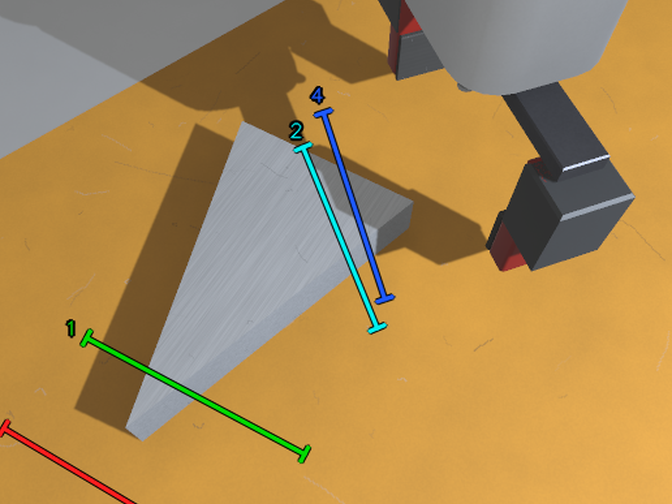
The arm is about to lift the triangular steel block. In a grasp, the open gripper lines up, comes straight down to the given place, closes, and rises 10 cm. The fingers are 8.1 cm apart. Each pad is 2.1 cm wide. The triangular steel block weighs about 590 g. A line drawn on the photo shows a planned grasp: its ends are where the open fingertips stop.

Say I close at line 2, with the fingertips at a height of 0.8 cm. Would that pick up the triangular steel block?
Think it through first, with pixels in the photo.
Open fingertips: (302, 147) and (377, 328)
Way in: a finger hits the triangular steel block at (275, 137).
Answer: No.
